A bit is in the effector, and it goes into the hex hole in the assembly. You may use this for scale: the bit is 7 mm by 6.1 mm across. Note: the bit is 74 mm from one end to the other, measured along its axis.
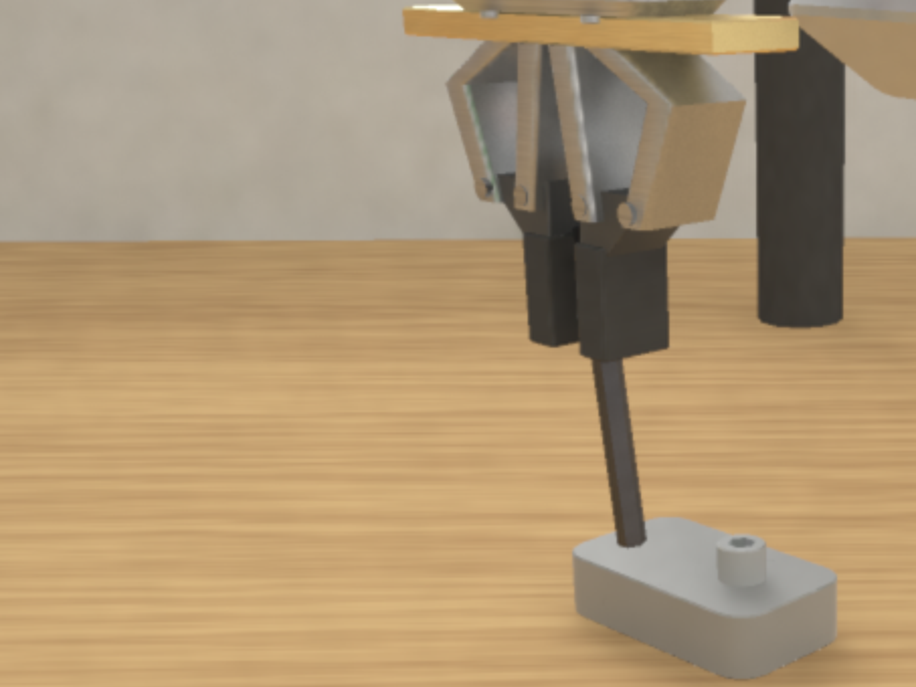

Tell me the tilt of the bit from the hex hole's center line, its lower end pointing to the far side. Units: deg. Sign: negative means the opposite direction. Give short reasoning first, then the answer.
Lower end at (632, 544)
30 mm back along its center line: (614, 418)
If it were straight, that would be at (627, 420)
The difference has a component of 3.8 px to the far side
At about 1.28 px/mm, that's 3.8 / 1.28 = 3.0 mm
Its upper end leans asin(3.0 / 30) = 6° that way, so its lower end points to the near side
Answer: -6
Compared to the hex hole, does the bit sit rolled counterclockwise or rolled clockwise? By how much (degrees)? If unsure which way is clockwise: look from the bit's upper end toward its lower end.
Can't tell exactly from this view: probably between 28 degrees clockwise and 4 degrees counterclockwise. A closer look or another angle would help.
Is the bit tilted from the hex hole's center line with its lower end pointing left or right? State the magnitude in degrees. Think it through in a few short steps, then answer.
Lower end at (632, 544)
30 mm back along its center line: (614, 418)
If it were straight, that would be at (627, 420)
The difference has a component of 13.0 px left
At about 4.43 px/mm, that's 13.0 / 4.43 = 2.9 mm
Its upper end leans asin(2.9 / 30) = 6° that way, so its lower end points right
Answer: Right, 6 degrees
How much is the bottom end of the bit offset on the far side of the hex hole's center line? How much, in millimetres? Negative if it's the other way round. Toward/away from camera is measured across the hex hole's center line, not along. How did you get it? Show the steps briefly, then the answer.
Lower end at (632, 544), hex hole at (741, 542)
Gap along the axis ≈ 9.8 mm
Pushed straight in, it lands at (634, 582)
Its miss has a component of 37.3 px to the near side
Scale that way ≈ 1.55 px/mm
Offset = 37.3 / 1.55 = 24.1 mm
Answer: -24.1
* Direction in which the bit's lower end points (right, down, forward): [0.10, 0.95, 0.28]
